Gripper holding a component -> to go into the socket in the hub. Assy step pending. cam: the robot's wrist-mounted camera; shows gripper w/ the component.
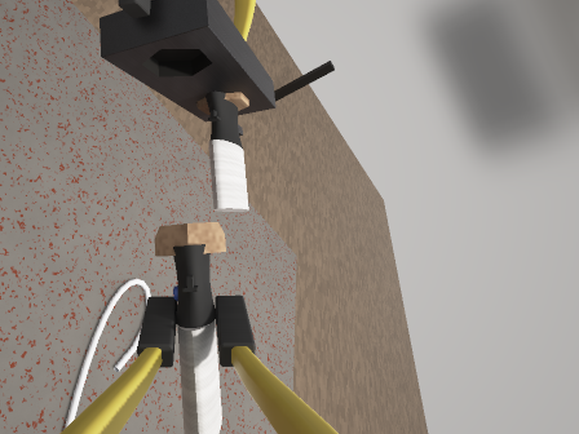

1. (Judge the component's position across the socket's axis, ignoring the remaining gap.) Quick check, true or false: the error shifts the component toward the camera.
True
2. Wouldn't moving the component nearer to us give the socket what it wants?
No
